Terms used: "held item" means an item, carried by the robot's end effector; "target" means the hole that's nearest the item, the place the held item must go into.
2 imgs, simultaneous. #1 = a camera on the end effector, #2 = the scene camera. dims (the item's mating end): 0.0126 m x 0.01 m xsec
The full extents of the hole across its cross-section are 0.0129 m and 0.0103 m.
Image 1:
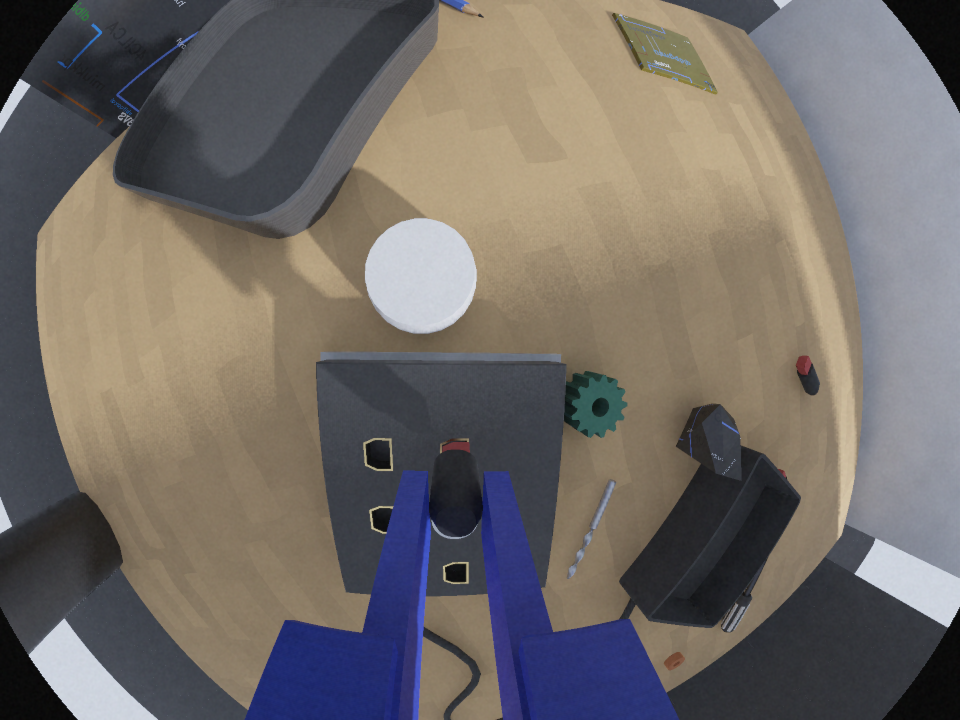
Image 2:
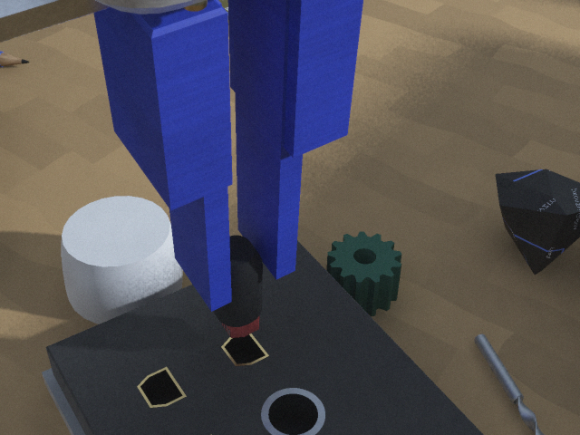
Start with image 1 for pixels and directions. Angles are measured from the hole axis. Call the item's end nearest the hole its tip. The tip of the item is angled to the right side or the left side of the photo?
It is angled to the right side.

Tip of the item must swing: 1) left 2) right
1

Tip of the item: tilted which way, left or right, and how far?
4° to the right

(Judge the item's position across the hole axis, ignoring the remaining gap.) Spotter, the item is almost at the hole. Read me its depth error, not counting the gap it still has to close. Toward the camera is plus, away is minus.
+3 mm

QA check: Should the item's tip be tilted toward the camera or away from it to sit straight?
The tip should be tilted 7° away from the camera.

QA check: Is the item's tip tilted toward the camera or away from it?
The tip is tilted 7° toward the camera.

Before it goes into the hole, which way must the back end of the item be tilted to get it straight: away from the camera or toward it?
The back end must be tilted 7° toward the camera.
